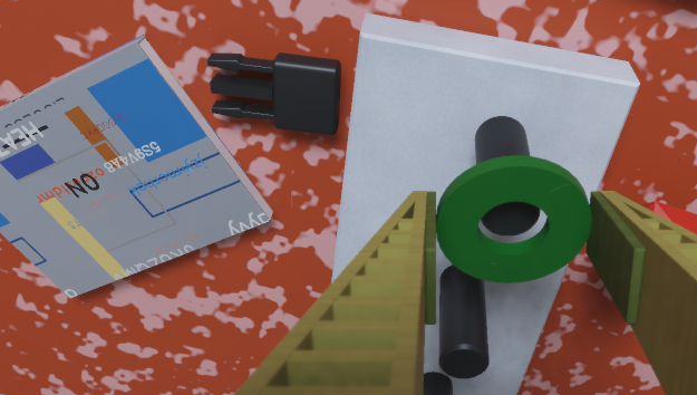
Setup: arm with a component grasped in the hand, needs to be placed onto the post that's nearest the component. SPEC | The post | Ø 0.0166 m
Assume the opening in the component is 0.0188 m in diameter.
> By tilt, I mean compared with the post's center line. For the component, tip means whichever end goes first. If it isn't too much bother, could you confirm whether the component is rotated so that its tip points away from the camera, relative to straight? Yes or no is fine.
No
